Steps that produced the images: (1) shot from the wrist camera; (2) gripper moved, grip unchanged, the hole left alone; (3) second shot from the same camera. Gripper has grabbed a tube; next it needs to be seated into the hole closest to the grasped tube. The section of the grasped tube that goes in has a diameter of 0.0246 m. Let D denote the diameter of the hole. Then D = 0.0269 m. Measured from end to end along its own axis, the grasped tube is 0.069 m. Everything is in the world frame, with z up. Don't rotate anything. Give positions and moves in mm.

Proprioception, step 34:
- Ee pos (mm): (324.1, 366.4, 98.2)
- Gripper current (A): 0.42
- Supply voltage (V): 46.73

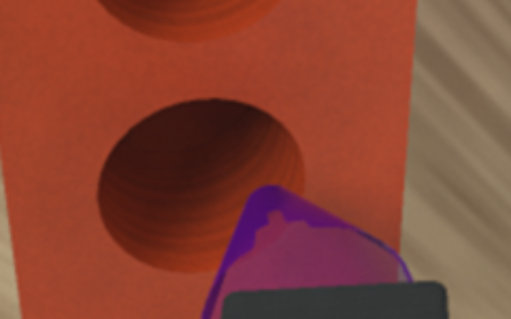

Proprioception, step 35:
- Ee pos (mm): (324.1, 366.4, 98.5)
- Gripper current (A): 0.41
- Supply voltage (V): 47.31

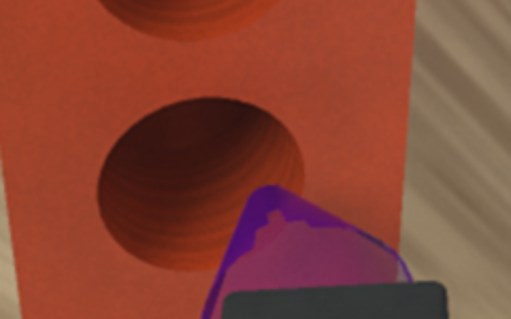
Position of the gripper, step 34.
(324.1, 366.4, 98.2)
